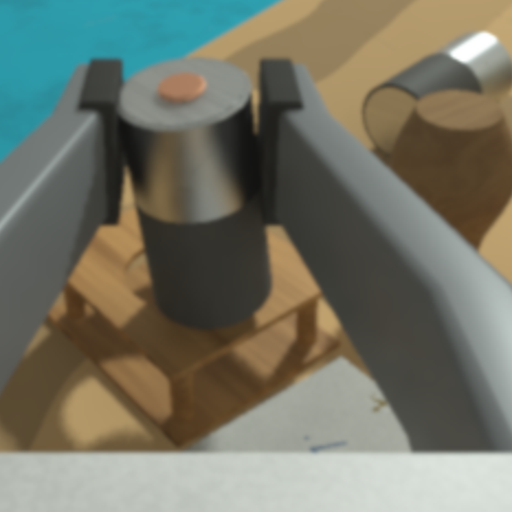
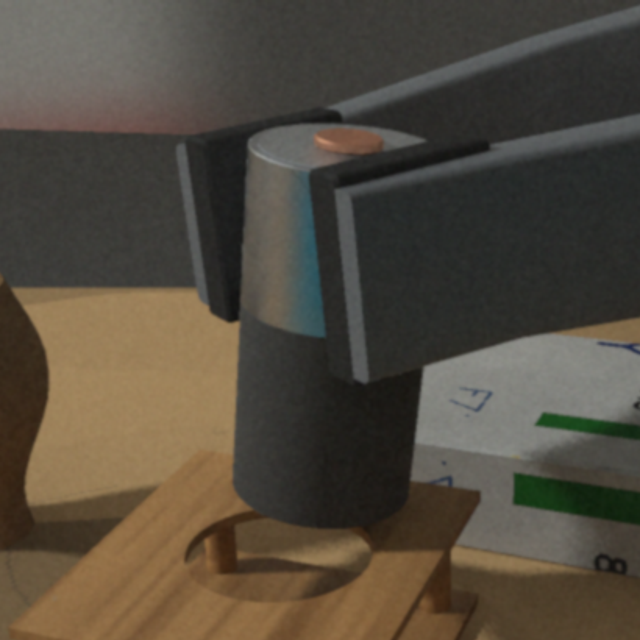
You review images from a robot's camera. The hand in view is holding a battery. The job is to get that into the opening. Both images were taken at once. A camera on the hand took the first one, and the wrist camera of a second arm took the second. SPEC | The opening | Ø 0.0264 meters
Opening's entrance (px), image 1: (181, 270)
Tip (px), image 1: (212, 286)
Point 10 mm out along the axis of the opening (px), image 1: (178, 235)
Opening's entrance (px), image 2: (278, 551)
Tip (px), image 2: (320, 485)
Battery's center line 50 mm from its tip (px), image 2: (348, 146)
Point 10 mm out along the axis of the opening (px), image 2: (275, 488)
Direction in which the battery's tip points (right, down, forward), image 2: [-0.06, 0.89, 0.46]
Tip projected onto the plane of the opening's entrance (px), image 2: (321, 509)
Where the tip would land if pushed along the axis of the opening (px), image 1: (213, 301)

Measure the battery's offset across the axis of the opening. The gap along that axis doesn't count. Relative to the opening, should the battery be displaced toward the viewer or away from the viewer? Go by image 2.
Toward the viewer

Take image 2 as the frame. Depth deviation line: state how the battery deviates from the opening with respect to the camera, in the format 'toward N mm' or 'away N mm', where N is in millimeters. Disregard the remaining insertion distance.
away 11.8 mm

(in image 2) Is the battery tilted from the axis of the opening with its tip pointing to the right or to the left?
Left

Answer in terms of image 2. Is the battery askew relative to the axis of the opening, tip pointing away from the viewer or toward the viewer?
Away

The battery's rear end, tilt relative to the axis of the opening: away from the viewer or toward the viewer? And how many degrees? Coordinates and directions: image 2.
Toward, 2°

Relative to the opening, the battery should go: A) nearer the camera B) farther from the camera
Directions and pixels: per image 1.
B

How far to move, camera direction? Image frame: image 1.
11.6 mm away from the camera.
